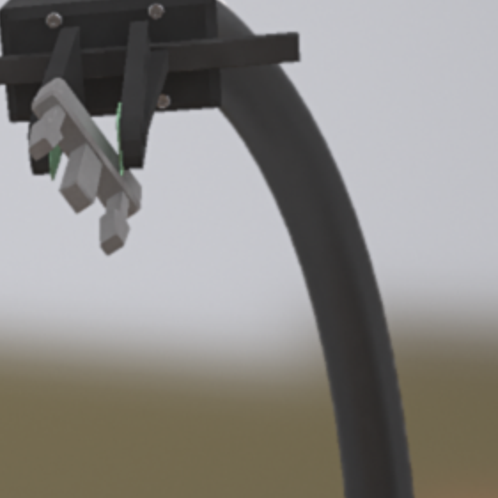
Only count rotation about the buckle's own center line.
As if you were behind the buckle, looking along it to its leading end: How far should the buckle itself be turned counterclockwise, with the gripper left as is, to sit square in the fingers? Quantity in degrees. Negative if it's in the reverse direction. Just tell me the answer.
31
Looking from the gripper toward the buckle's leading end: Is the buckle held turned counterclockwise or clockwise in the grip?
Clockwise
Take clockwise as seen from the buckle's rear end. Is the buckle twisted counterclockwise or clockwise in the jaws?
Clockwise
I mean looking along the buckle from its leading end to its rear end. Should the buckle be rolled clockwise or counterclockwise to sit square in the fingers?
Clockwise
